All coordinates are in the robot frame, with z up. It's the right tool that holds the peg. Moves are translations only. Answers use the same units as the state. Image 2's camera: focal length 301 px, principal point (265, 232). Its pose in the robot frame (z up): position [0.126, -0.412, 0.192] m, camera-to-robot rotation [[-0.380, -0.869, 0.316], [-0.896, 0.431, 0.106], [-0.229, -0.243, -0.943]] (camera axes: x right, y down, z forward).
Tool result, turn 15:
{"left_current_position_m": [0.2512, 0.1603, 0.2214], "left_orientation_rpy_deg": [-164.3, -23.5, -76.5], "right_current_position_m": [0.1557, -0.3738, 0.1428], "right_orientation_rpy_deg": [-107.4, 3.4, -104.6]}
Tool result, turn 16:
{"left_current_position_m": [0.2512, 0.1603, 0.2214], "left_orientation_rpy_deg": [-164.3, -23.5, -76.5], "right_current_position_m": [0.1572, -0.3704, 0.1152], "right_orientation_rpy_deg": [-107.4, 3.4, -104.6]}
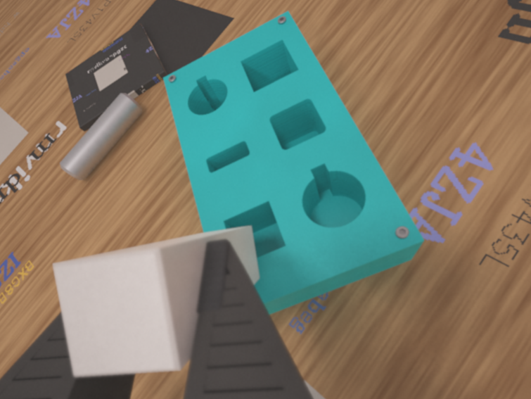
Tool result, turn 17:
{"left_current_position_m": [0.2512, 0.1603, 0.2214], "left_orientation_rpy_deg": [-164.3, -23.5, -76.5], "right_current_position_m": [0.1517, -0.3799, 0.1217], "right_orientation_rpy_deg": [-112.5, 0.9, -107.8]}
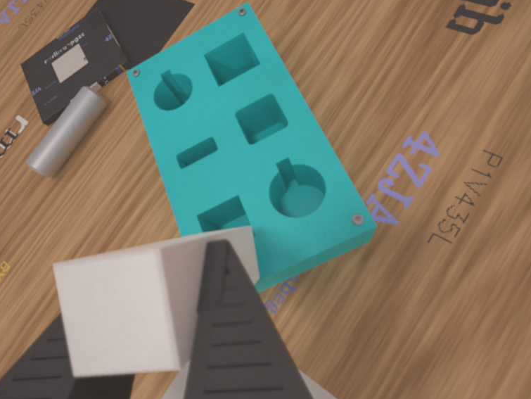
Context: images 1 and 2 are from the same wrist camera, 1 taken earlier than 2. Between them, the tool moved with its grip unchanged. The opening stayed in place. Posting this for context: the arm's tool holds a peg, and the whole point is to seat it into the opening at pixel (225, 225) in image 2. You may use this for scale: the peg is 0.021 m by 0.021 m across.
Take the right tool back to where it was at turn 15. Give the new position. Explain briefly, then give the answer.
Now at [0.1517, -0.3799, 0.1217]
Move by [0.0040, 0.0061, 0.0211]
x: 0.1517 + 0.0040 = 0.1557
y: -0.3799 + 0.0061 = -0.3738
z: 0.1217 + 0.0211 = 0.1428
Answer: [0.1557, -0.3738, 0.1428]

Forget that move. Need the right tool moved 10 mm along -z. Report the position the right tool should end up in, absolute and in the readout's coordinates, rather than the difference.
[0.1517, -0.3799, 0.1117]
